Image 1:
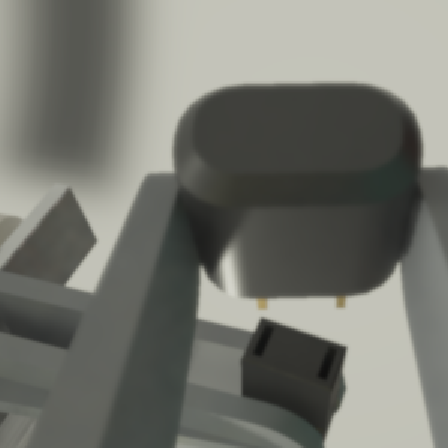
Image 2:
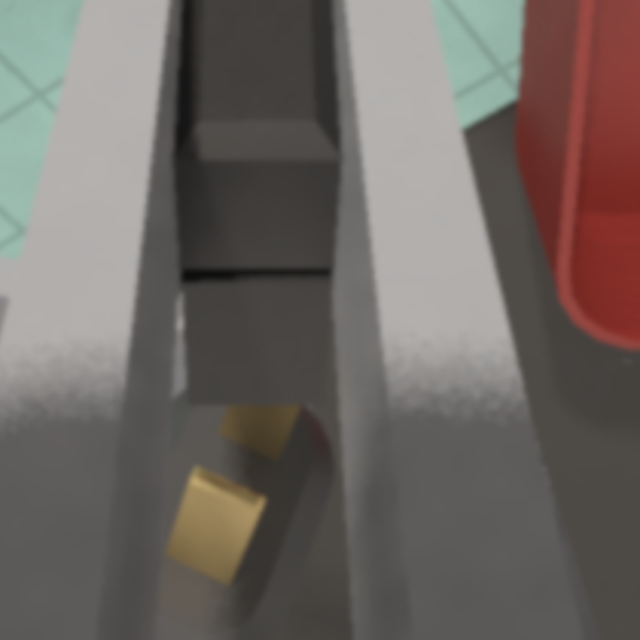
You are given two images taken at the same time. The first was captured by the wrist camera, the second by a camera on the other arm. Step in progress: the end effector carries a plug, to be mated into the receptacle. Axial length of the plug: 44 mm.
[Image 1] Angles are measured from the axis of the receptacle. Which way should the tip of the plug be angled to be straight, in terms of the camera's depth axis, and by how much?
Toward the camera, 10°

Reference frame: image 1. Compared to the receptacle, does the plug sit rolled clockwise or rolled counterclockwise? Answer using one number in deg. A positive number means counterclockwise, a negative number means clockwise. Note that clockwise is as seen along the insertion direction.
21

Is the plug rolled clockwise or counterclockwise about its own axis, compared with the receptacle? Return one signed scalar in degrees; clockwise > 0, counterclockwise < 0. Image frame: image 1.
-21

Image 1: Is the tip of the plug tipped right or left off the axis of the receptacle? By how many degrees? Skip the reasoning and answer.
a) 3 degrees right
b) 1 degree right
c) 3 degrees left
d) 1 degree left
a
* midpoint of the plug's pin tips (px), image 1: (301, 292)
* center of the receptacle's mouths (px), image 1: (295, 351)
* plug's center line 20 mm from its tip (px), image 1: (299, 232)
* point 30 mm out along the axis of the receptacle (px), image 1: (304, 252)
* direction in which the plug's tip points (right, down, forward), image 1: [0.00, 0.58, 0.81]
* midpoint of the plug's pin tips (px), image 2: (255, 422)
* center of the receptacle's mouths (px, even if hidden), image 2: (255, 299)
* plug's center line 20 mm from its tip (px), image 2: (216, 524)
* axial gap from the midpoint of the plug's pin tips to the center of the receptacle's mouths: 19.4 mm
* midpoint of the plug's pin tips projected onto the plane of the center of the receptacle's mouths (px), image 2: (255, 298)
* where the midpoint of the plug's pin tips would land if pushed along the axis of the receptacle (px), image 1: (295, 351)

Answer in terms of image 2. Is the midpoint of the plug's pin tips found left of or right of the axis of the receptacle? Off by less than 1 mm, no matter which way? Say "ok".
ok

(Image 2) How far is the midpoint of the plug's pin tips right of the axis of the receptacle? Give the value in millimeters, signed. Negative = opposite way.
0.0
